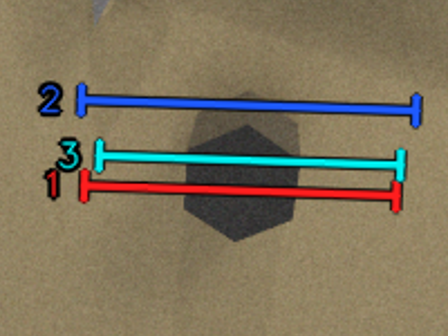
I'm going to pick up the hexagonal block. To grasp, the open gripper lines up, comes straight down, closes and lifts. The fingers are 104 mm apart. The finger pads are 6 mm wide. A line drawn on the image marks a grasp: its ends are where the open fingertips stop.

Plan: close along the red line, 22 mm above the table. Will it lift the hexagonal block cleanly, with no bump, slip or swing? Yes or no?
Yes
